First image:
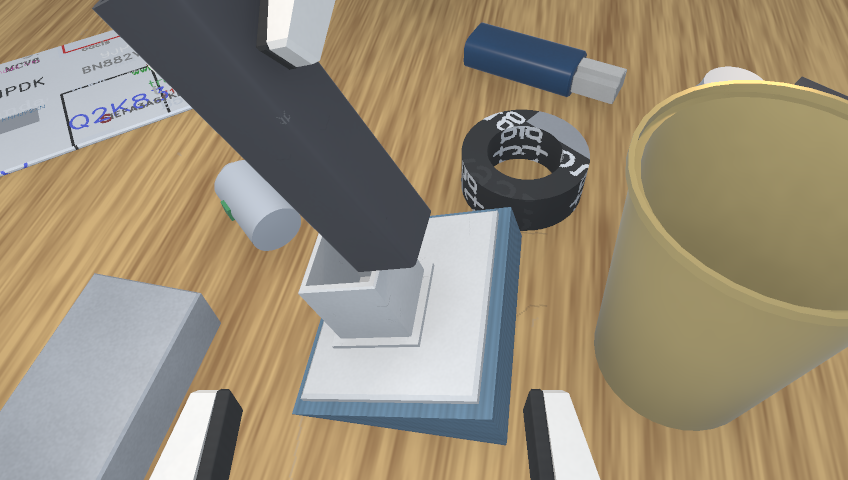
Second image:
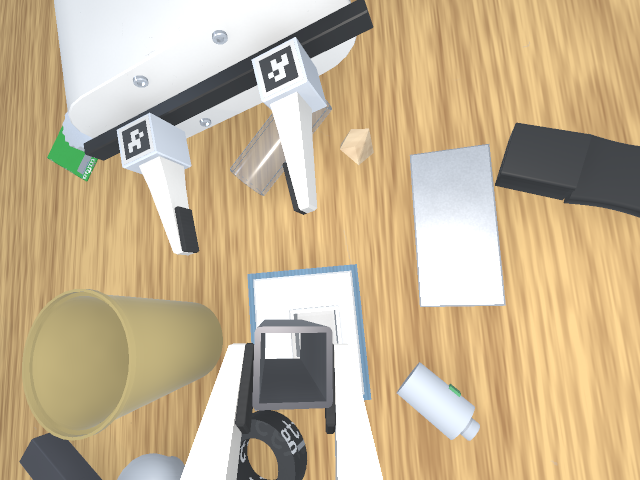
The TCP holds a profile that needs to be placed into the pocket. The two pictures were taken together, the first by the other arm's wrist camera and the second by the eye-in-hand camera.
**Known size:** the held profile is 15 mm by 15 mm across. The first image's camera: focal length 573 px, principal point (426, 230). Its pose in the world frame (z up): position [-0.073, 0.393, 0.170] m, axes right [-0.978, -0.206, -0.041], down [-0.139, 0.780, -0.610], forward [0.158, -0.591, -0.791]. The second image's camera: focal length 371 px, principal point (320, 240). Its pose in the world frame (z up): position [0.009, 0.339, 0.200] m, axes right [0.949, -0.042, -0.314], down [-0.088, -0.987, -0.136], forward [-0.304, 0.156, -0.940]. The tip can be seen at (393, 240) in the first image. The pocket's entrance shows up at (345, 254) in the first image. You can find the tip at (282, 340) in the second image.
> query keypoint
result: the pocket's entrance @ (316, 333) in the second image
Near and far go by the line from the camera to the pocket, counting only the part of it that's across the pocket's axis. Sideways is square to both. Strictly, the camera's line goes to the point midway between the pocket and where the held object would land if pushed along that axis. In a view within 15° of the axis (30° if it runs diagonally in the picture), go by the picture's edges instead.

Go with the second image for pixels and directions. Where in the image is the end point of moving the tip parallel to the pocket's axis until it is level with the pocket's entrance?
(283, 340)

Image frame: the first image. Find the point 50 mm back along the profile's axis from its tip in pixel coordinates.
(230, 54)

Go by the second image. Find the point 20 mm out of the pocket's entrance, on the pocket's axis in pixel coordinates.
(315, 338)

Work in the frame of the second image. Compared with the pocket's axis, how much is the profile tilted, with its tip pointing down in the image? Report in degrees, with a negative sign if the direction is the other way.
1

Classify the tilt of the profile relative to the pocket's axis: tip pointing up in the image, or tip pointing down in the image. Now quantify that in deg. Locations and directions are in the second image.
down, 1 degree

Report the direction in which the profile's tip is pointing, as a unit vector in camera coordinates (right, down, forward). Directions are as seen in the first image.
[0.47, 0.59, 0.66]

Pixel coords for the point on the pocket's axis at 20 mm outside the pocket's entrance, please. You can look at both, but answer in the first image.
(299, 194)

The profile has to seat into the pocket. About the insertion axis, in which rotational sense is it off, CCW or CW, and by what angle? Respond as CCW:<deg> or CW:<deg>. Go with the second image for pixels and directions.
CW:5

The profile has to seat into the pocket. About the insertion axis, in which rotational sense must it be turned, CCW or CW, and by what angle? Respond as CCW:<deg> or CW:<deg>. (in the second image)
CCW:5

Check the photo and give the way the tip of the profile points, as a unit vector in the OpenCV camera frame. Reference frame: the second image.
[-0.13, 0.19, 0.97]

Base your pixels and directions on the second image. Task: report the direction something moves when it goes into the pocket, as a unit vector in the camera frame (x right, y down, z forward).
[0.01, 0.17, 0.99]

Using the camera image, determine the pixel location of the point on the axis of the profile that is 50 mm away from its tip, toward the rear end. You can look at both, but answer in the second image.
(289, 357)

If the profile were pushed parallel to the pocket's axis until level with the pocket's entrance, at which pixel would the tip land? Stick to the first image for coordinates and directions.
(396, 244)

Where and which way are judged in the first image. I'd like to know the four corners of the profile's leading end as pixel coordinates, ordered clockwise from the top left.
(375, 216), (432, 208), (415, 267), (355, 272)

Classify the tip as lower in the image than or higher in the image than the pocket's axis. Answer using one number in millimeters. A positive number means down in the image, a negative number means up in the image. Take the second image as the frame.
2

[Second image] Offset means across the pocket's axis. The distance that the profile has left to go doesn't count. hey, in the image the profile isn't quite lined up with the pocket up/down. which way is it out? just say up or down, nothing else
down

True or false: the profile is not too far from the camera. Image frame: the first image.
True
